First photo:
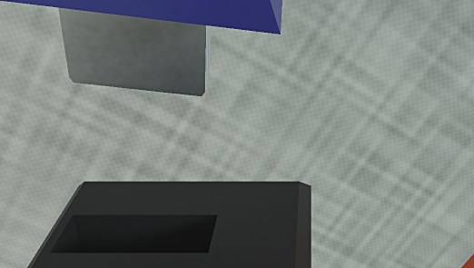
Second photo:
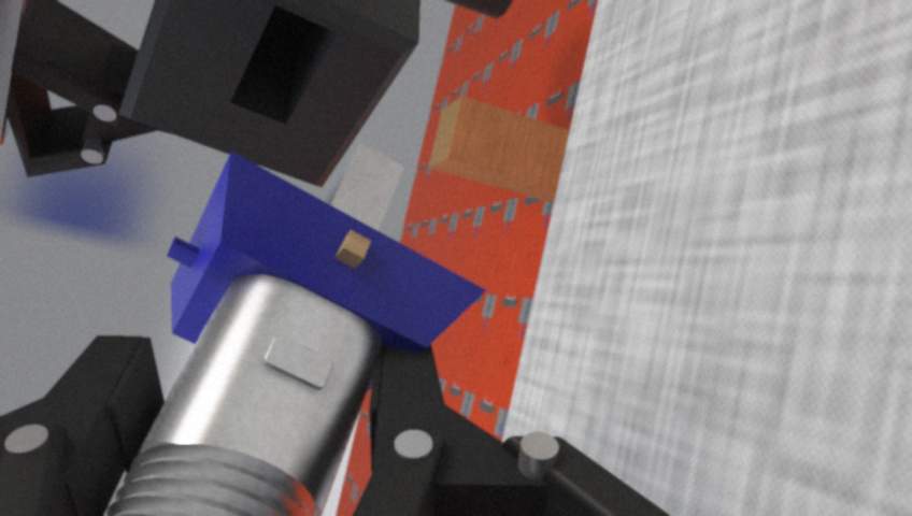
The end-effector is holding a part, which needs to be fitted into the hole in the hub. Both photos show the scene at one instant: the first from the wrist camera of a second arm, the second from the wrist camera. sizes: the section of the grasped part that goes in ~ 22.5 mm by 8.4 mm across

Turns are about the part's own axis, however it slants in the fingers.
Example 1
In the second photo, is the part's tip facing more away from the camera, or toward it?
away
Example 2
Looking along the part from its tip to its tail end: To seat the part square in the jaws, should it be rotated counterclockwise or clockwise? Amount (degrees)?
27° clockwise
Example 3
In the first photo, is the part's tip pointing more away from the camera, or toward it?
away
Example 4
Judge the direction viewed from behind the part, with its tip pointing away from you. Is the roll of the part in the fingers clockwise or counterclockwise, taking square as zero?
clockwise
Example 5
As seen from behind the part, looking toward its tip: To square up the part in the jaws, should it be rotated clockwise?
no
